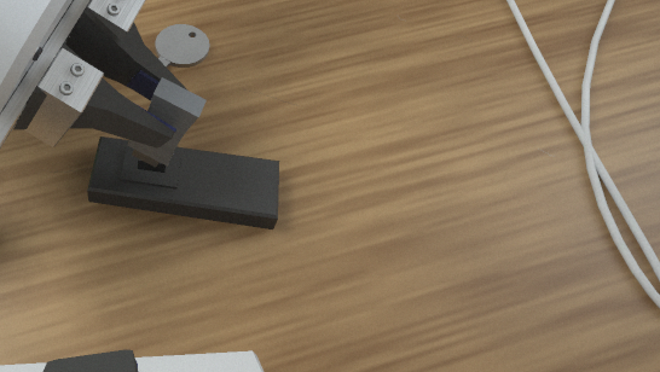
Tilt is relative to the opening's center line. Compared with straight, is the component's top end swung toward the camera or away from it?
The top end is swung away from the camera.
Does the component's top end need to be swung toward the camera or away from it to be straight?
The top end needs to be swung toward the camera.
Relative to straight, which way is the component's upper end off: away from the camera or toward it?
Its upper end is off away from the camera.
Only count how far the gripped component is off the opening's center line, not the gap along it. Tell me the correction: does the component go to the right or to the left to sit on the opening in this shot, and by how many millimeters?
To the right, 3 millimeters
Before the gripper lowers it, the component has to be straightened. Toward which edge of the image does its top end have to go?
Left
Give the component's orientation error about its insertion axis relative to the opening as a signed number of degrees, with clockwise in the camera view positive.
13°
